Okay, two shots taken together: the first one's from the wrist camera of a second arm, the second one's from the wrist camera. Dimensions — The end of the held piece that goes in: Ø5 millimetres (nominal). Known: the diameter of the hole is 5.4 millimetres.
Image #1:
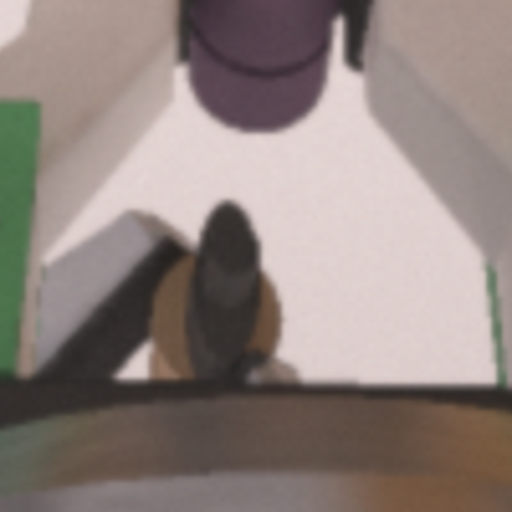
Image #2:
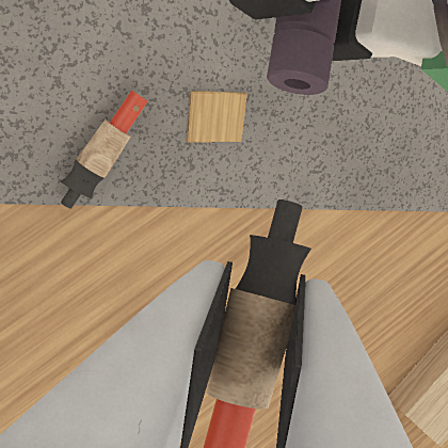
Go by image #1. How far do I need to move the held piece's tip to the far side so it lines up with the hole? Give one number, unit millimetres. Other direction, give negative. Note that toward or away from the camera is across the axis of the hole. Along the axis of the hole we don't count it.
3.5
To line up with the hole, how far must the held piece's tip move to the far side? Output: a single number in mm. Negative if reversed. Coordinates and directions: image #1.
3.5
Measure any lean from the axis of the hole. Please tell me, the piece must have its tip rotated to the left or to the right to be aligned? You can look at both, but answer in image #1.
To the left.
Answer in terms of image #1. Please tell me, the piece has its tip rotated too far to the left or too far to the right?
Too far to the right.
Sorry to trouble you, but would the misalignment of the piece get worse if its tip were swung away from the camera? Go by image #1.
No
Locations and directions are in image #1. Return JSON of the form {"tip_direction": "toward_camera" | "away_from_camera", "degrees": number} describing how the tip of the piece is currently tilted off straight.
{"tip_direction": "toward_camera", "degrees": 5.7}
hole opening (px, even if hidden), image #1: (256, 69)
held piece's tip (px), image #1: (235, 248)
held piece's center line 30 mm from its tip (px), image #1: (208, 355)
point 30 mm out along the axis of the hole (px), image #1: (236, 240)
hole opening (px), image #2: (296, 84)
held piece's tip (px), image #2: (290, 203)
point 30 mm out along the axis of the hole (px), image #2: (273, 231)
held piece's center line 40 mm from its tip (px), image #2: (235, 407)
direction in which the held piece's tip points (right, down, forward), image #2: [0.26, -0.96, 0.08]
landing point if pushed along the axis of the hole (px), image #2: (309, 81)
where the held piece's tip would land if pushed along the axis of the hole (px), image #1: (251, 106)
